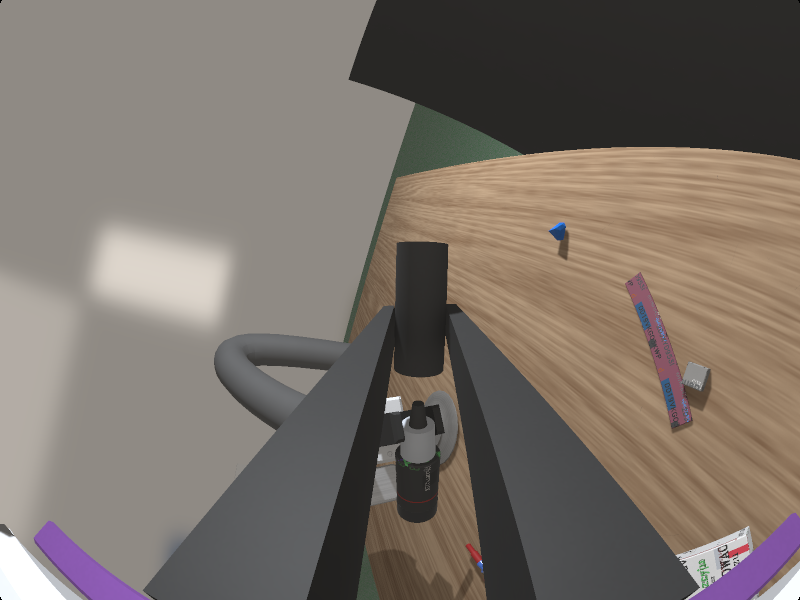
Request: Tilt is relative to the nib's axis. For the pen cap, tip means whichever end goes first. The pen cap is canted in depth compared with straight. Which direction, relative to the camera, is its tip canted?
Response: Toward the camera

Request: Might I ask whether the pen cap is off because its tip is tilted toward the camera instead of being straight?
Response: Yes

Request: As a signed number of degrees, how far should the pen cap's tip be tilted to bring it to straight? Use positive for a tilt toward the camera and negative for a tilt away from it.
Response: -7°

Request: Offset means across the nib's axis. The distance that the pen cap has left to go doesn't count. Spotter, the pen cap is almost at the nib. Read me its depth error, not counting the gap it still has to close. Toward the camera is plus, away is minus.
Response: -7 mm

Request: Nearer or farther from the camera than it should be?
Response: farther

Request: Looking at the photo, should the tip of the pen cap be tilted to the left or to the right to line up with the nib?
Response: To the right.

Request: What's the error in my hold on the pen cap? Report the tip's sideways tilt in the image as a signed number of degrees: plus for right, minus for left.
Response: -2°
